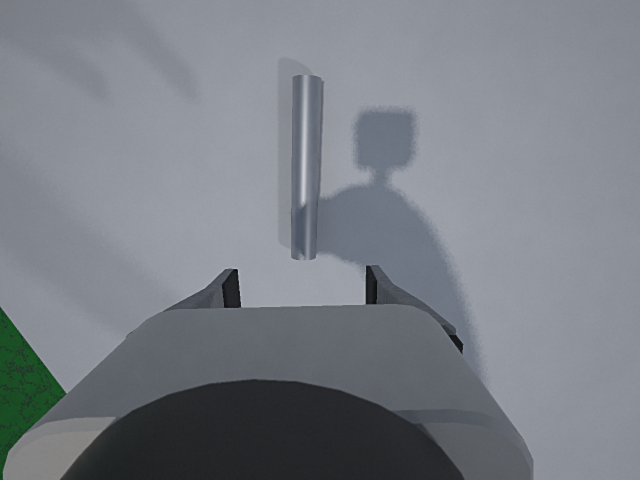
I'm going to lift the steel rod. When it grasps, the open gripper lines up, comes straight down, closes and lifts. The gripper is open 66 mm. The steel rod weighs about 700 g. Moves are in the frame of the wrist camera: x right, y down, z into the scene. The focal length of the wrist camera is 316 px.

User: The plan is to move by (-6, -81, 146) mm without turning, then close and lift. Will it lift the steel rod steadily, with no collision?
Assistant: Yes

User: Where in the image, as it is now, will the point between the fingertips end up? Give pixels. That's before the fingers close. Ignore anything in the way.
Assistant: (304, 182)

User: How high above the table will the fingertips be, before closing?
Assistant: 8 mm

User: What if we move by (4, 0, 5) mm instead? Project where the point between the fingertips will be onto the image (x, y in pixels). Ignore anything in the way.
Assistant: (309, 286)

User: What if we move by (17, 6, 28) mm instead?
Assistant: (332, 291)
